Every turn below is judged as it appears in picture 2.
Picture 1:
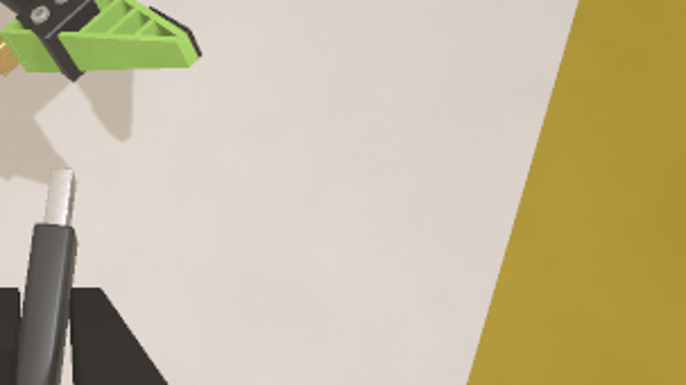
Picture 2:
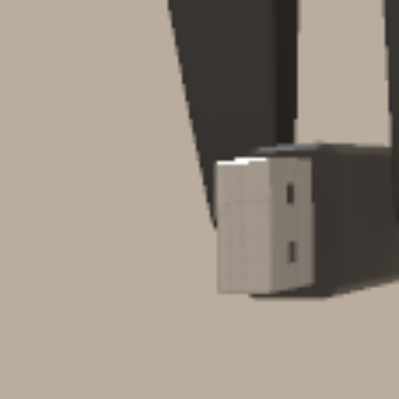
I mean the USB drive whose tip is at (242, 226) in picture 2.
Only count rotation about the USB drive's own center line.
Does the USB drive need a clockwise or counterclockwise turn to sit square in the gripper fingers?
Counterclockwise
